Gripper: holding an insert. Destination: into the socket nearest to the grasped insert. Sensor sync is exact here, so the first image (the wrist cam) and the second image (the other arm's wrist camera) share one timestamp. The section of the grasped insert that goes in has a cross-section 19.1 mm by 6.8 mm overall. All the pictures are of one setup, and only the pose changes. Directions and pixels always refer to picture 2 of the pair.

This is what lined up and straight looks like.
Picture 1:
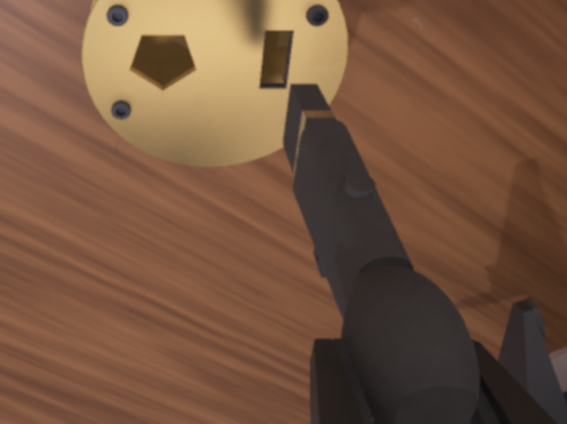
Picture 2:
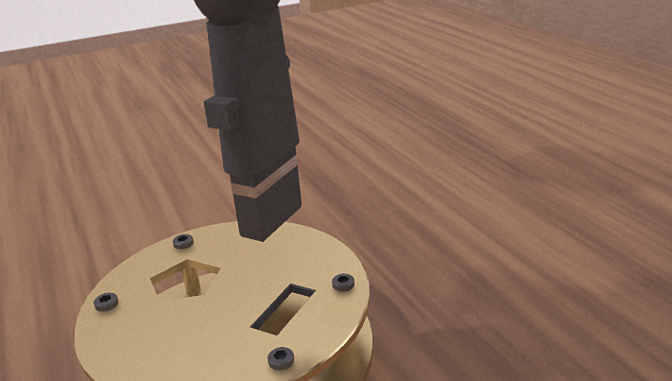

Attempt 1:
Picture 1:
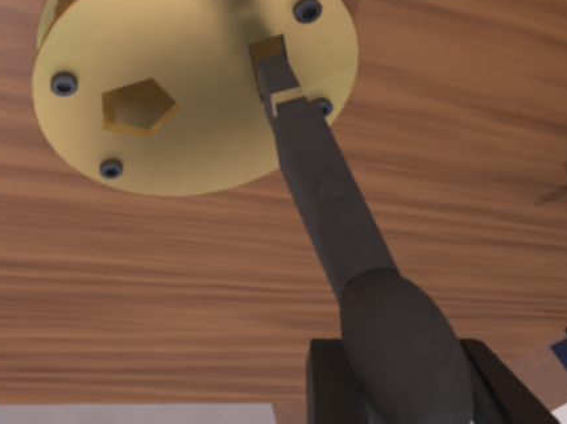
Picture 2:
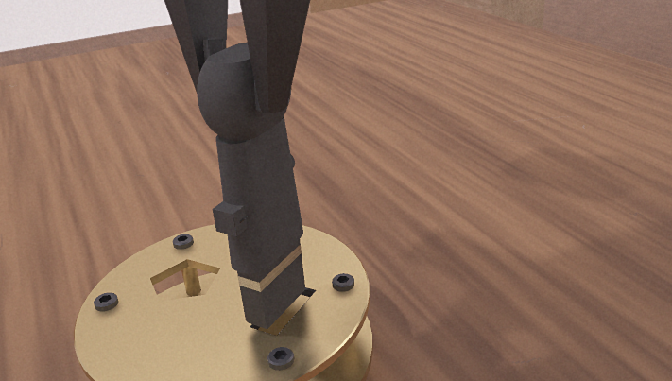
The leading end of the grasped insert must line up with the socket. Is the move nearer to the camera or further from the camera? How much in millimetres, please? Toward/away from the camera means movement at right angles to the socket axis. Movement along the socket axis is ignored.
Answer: further, 1 mm
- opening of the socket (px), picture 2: (284, 308)
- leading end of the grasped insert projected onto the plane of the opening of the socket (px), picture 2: (277, 312)

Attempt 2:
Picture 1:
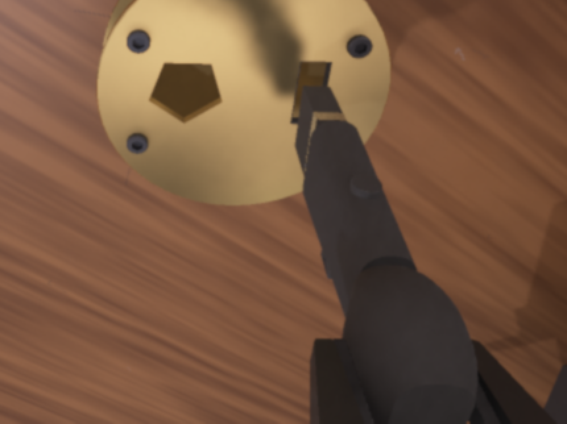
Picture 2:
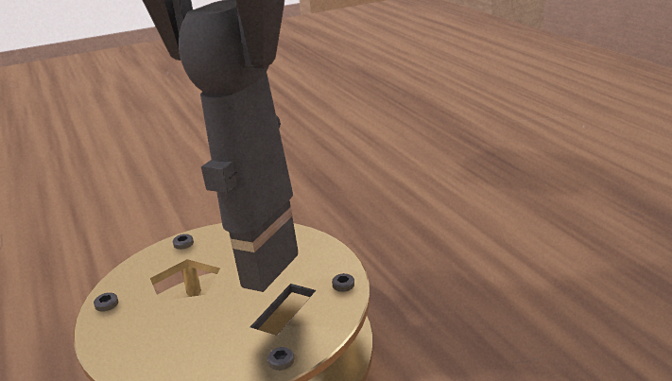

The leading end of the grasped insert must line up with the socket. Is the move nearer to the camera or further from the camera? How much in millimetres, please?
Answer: nearer, 2 mm
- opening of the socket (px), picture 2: (284, 308)
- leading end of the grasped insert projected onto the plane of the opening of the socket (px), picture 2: (275, 304)

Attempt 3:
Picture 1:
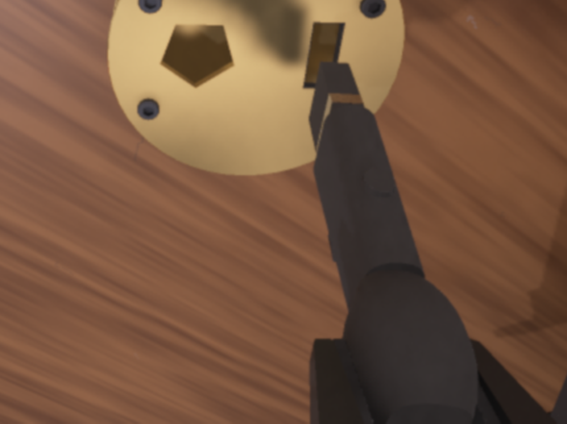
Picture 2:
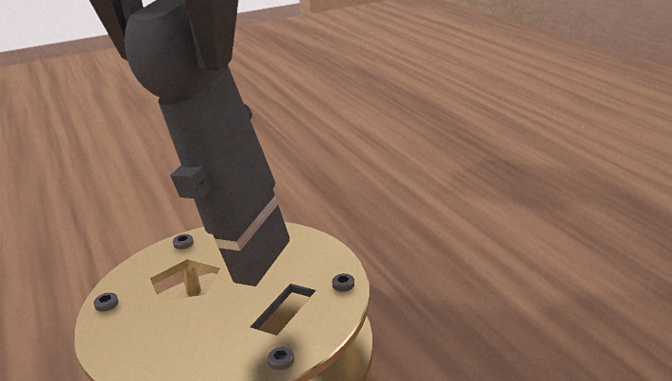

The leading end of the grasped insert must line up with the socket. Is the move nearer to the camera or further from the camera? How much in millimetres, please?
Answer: nearer, 1 mm
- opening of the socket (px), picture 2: (284, 308)
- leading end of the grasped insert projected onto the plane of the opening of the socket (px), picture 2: (270, 308)

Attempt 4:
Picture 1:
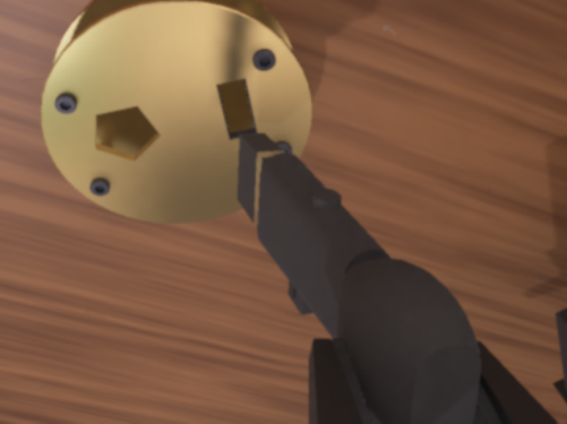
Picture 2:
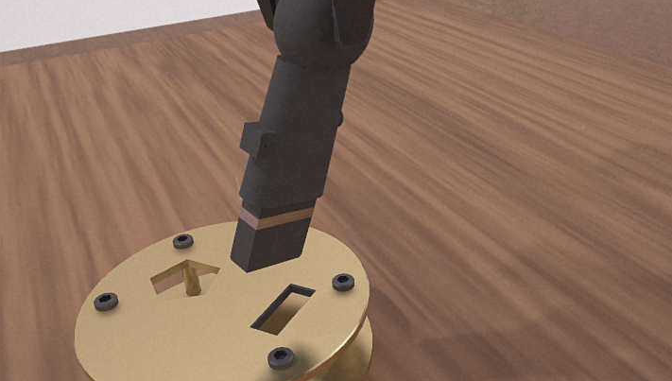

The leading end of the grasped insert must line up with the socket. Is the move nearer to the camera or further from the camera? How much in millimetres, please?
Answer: further, 3 mm
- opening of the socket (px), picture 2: (284, 308)
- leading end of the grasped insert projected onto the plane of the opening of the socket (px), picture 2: (274, 317)
